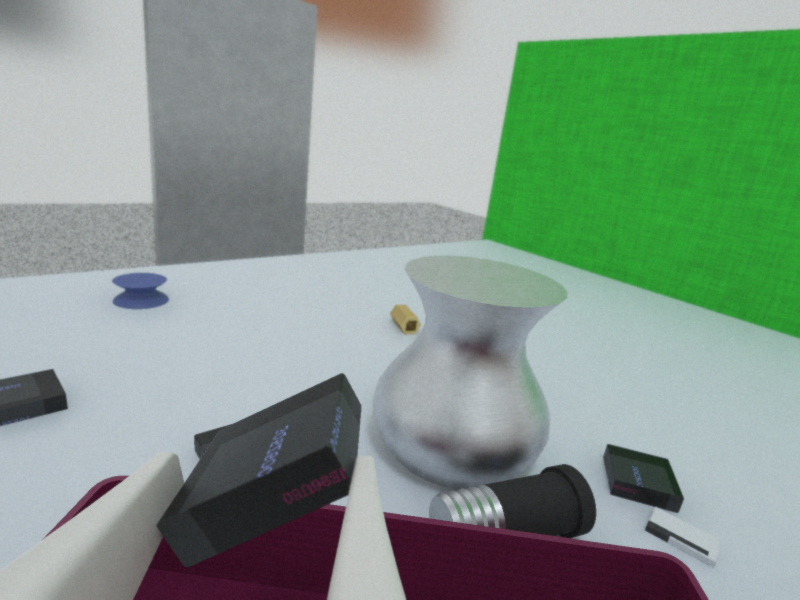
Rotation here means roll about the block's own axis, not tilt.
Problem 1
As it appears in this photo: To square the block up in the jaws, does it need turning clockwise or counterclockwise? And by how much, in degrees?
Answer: 26° clockwise
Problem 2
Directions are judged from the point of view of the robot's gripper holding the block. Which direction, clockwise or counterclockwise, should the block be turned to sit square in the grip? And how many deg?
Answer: 26° clockwise
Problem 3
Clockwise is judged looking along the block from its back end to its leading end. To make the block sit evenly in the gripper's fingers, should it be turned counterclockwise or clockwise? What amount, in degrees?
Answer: 26° clockwise
